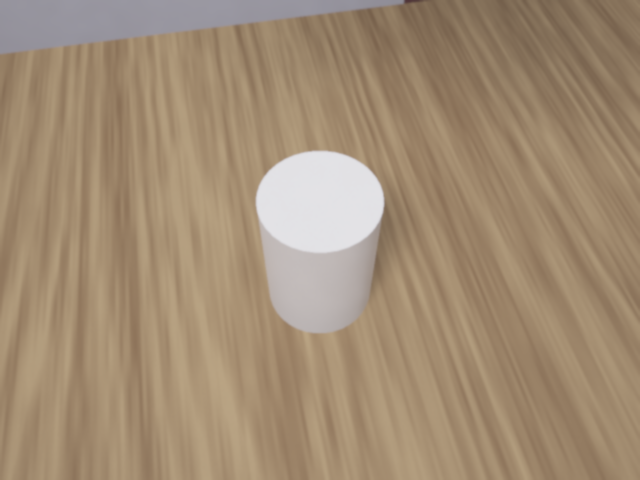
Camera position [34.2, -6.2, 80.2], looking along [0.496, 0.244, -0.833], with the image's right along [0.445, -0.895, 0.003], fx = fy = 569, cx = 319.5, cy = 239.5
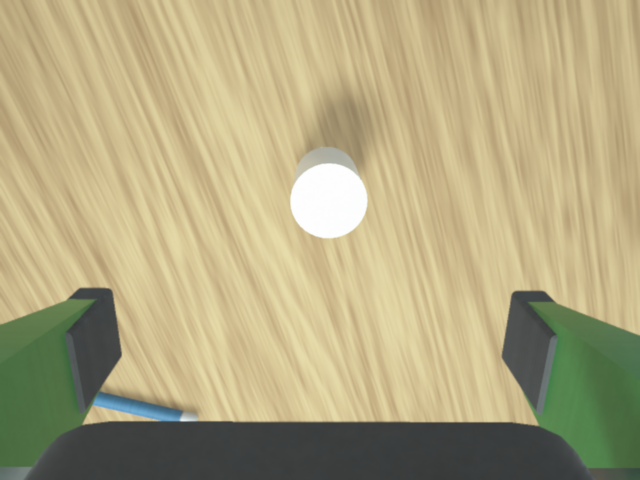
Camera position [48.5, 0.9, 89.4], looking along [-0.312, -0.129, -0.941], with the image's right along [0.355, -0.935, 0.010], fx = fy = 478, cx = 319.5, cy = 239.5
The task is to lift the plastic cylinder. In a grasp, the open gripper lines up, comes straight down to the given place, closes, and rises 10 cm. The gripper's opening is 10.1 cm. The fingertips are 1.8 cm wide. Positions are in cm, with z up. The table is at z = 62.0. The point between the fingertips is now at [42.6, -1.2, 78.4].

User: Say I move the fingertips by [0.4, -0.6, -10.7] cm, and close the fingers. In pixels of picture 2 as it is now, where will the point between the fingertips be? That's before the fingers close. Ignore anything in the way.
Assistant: [328, 207]

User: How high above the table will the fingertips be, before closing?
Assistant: 5.8 cm

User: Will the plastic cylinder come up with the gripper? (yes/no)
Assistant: no

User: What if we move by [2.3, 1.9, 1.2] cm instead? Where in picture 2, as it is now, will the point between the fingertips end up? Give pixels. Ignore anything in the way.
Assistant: [266, 237]

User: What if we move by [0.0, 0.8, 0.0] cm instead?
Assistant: [285, 315]

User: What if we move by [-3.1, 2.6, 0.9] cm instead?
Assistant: [177, 409]
